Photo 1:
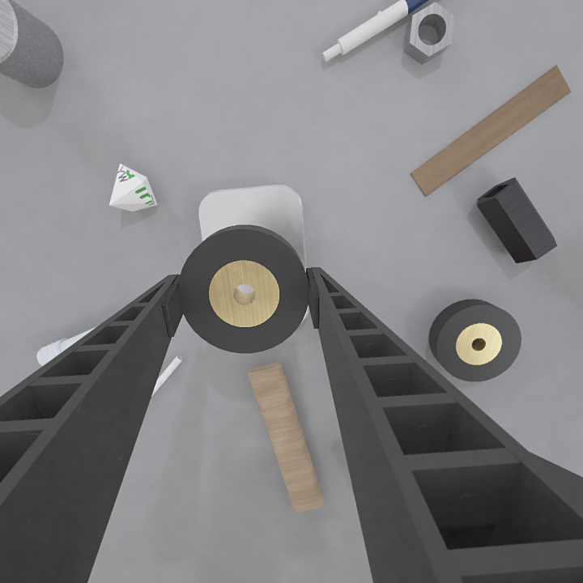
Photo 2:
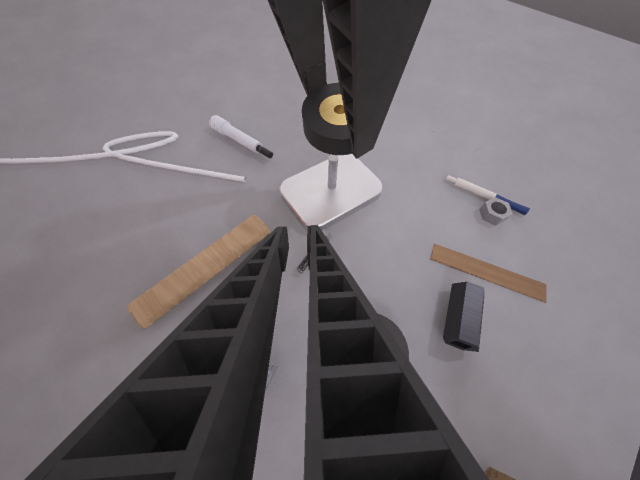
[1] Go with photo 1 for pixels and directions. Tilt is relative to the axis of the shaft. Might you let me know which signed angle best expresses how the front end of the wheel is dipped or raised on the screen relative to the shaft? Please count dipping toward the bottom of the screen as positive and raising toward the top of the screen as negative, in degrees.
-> -4°

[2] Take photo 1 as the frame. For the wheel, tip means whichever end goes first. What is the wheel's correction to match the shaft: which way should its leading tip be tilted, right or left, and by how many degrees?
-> Right, 6 degrees

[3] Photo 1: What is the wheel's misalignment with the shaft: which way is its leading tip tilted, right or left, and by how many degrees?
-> Left, 6 degrees

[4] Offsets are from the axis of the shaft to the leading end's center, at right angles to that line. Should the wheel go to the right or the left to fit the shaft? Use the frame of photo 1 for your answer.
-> It should go to the left.

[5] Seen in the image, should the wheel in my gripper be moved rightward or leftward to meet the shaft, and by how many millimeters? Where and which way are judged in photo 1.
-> Leftward, 4.6 mm
